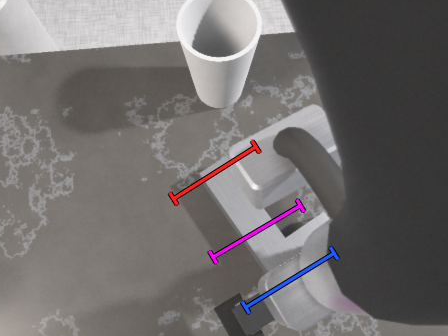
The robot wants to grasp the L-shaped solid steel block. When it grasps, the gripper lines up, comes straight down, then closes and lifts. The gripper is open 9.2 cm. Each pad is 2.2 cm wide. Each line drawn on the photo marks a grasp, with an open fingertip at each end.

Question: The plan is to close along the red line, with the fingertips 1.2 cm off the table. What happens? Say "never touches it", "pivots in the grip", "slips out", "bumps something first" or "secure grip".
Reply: pivots in the grip
